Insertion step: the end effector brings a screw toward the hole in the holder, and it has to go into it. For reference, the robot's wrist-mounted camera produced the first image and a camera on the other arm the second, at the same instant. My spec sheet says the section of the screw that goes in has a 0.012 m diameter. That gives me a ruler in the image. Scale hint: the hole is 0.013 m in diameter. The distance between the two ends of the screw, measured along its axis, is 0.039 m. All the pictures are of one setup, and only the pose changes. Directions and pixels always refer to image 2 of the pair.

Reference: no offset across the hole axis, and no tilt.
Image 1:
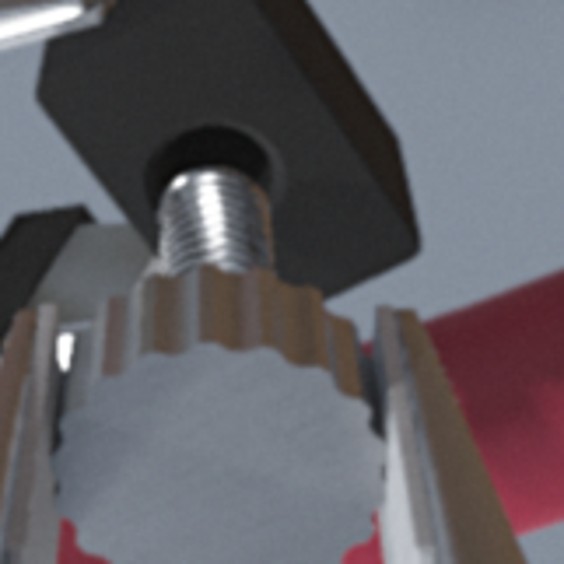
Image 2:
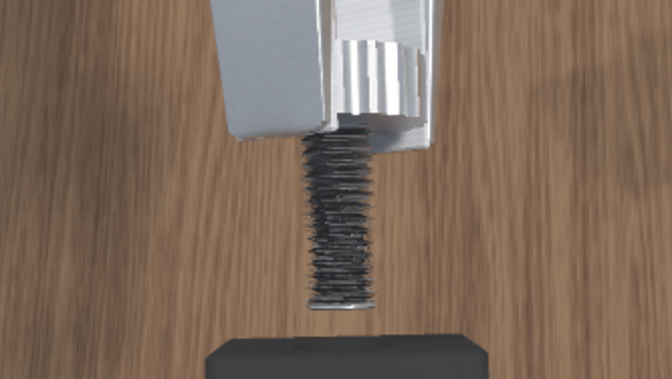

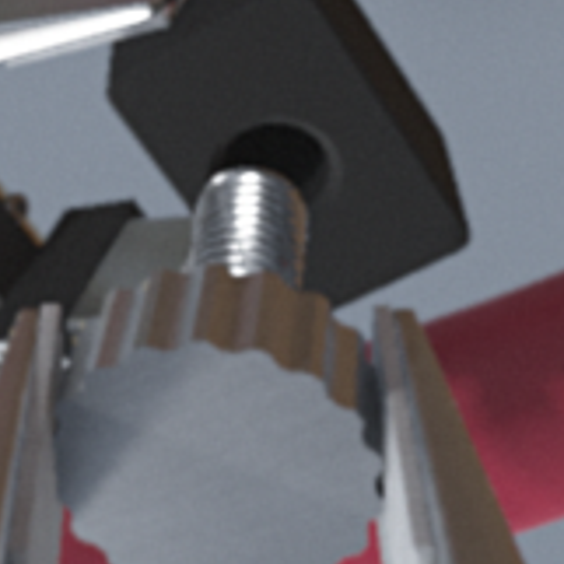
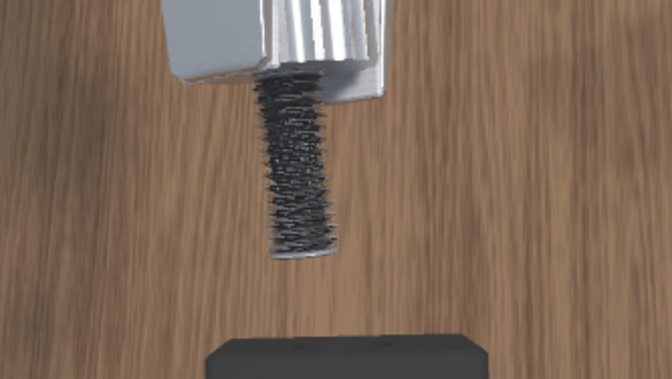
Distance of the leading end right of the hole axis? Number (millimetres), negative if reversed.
-5.7
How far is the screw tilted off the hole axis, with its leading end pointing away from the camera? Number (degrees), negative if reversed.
5.8
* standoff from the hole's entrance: 14.4 mm
